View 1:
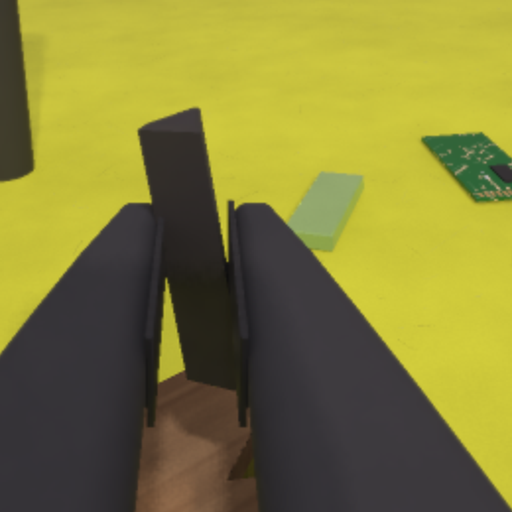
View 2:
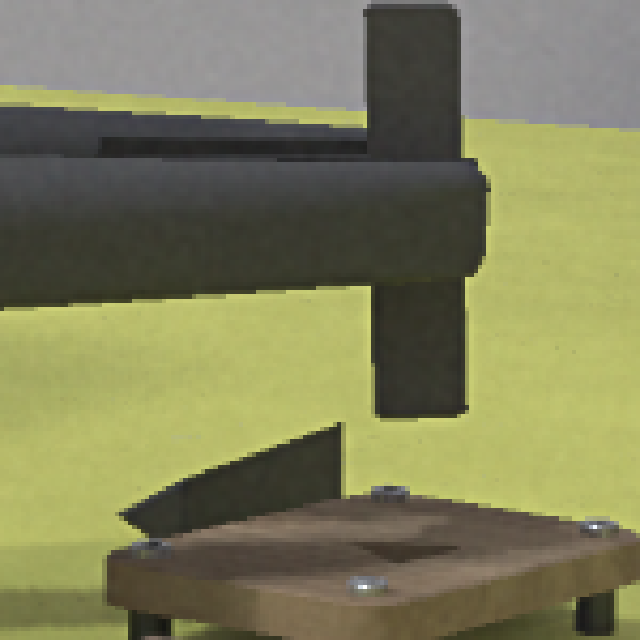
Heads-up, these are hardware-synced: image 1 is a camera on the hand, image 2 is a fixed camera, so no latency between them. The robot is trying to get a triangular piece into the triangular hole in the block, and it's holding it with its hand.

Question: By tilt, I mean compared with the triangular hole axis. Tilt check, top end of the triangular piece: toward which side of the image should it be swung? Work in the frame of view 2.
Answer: Right
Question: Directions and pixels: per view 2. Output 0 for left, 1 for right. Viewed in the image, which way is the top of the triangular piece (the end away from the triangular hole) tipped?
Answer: 0
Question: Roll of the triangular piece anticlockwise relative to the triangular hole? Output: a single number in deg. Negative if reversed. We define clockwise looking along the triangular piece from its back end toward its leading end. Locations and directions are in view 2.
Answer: -35.9
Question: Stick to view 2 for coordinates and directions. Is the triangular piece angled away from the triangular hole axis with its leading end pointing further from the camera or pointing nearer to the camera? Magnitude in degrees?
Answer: Nearer, 5.0°
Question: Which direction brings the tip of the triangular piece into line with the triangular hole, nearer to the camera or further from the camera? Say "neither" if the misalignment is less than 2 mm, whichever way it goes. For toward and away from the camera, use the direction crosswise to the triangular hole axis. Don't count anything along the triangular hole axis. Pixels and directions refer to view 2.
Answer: Nearer
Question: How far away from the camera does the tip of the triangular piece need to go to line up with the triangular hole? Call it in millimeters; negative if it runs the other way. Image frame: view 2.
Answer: -6.3
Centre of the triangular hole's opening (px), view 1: (263, 457)
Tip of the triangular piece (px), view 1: (225, 377)
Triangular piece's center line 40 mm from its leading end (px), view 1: (187, 168)
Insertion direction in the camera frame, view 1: [0.07, 0.96, 0.27]
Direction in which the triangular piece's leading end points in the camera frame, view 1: [0.16, 0.95, 0.28]
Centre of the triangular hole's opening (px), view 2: (403, 550)
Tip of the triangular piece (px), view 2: (411, 417)
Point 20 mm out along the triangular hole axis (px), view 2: (408, 381)
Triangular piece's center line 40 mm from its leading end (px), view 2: (403, 75)
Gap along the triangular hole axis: 14.7 mm
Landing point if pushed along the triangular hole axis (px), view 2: (408, 539)
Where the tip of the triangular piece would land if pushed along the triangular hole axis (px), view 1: (230, 448)
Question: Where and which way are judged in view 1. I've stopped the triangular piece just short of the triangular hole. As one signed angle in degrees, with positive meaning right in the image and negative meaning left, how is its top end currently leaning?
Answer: -5.6°
